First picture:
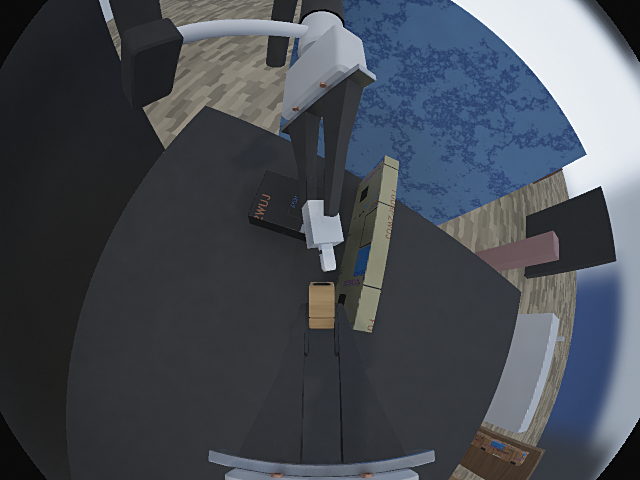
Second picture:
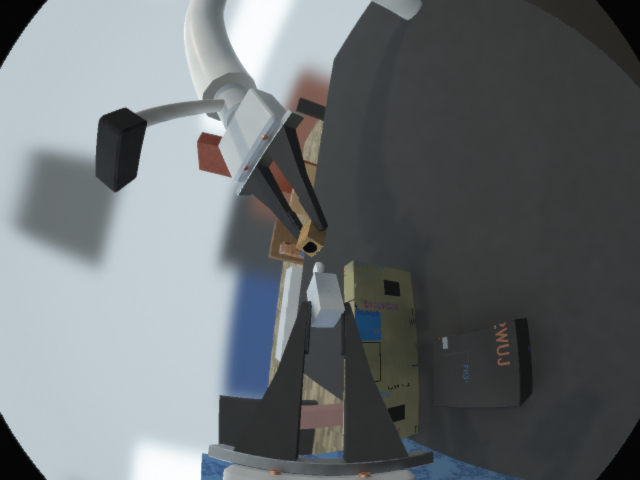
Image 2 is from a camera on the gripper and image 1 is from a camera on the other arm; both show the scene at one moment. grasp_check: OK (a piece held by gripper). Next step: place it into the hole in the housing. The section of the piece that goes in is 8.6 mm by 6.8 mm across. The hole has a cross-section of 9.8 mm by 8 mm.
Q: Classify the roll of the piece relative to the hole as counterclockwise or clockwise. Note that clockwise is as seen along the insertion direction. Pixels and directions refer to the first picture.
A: counterclockwise
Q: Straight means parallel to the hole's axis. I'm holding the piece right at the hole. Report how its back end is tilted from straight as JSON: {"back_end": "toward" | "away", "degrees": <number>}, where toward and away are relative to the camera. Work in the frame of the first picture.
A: {"back_end": "away", "degrees": 11}
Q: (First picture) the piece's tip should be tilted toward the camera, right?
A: no
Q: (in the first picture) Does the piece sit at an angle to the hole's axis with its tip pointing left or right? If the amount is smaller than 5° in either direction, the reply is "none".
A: right
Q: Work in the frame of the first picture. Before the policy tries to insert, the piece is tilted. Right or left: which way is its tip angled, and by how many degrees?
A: Right, 9 degrees
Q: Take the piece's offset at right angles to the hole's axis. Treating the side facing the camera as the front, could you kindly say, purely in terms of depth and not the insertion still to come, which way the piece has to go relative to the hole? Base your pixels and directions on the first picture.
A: Toward the front
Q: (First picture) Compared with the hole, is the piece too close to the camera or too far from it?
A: Too far
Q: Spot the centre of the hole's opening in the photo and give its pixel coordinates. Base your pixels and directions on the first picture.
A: (321, 284)
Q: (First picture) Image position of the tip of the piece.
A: (329, 270)
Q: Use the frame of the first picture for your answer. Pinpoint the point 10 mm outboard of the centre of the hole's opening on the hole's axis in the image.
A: (321, 265)
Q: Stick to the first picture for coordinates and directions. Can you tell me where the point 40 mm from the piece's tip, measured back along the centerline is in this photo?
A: (319, 206)
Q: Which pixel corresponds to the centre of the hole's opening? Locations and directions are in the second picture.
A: (309, 247)
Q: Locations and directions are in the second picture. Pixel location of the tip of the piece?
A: (317, 265)
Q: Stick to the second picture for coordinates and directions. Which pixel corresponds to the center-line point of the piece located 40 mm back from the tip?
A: (327, 316)
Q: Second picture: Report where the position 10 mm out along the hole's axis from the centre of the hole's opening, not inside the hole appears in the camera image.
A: (307, 257)
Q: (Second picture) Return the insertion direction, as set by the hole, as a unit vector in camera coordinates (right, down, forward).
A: [0.11, -0.63, 0.77]
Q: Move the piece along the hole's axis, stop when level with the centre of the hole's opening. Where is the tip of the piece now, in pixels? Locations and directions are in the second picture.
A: (318, 259)
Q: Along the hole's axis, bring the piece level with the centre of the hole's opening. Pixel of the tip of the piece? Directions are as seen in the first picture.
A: (329, 280)
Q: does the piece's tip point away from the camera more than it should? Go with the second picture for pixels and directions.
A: yes
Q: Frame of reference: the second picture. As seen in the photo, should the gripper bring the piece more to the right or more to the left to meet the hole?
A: It should bring it more to the left.
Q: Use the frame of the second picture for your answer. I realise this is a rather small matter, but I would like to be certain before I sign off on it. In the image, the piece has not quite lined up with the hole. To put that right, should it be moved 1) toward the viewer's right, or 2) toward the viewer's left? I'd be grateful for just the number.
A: 2
